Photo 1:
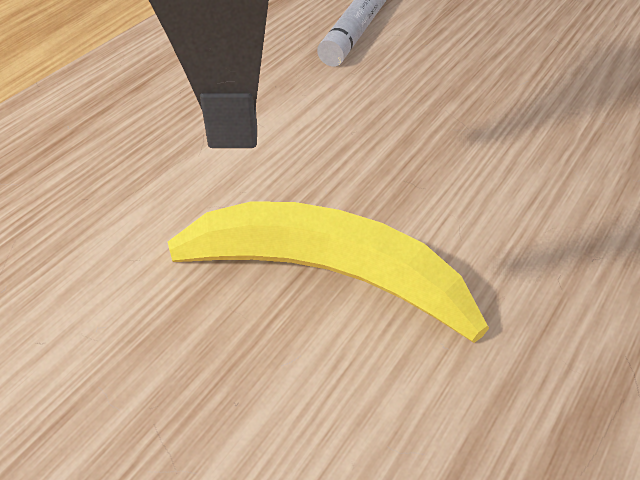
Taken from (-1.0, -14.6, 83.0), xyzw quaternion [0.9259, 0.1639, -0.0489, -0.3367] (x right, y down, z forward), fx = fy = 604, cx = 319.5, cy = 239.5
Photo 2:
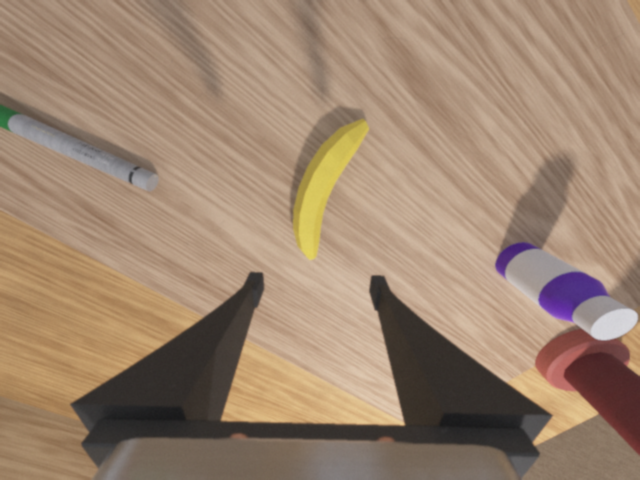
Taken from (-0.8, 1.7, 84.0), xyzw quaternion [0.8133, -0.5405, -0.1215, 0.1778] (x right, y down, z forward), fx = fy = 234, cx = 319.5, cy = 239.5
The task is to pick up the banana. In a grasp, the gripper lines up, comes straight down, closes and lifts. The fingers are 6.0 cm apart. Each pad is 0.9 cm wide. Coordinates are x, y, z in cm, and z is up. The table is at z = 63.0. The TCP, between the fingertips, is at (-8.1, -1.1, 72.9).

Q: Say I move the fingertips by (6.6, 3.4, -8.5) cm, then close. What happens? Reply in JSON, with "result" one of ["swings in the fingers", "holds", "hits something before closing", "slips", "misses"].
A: {"result": "hits something before closing"}

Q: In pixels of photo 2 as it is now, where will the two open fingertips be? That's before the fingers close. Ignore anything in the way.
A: (271, 135) and (350, 138)

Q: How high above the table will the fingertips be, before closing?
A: 1.4 cm
